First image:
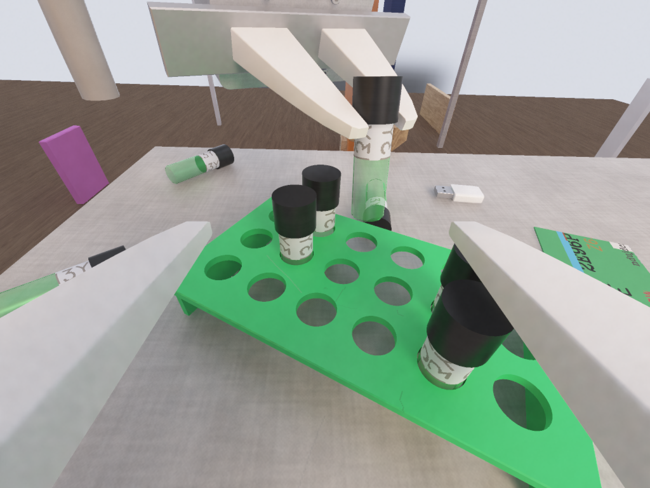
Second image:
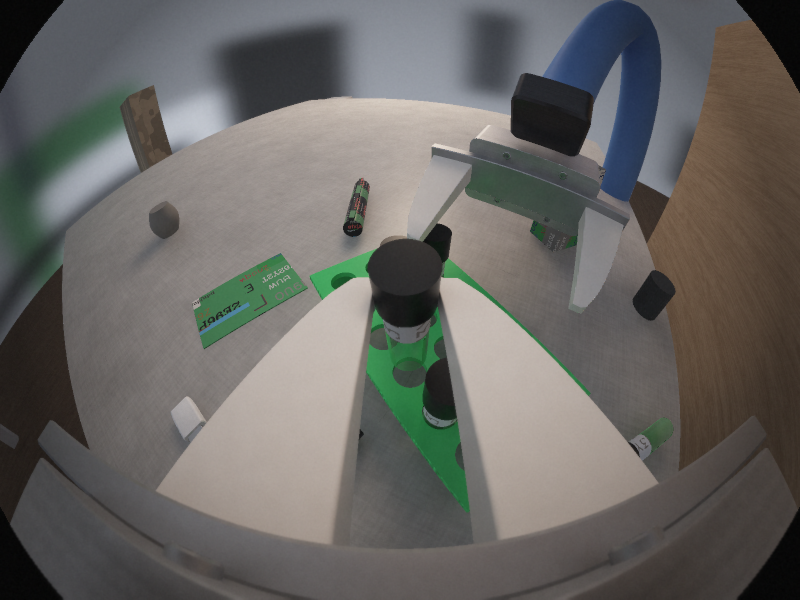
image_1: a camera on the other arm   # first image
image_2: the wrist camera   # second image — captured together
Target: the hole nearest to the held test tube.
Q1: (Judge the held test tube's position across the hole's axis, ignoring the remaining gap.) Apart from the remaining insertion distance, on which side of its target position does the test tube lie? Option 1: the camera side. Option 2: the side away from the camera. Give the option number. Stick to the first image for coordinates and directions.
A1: 2
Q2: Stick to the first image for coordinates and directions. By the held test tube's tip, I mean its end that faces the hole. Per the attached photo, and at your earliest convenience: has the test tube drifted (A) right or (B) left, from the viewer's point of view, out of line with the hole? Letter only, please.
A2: A
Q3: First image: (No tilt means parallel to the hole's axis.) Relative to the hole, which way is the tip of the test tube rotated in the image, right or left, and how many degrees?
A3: Right, 4 degrees
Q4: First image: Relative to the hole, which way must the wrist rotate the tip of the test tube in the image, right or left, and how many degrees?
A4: Left, 4 degrees
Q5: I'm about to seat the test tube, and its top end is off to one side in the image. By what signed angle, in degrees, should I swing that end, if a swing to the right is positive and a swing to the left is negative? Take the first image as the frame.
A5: 4°
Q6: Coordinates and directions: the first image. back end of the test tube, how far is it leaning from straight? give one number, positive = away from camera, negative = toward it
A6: +8°
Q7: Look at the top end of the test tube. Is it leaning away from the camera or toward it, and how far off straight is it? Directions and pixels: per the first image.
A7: Away from the camera, 8 degrees
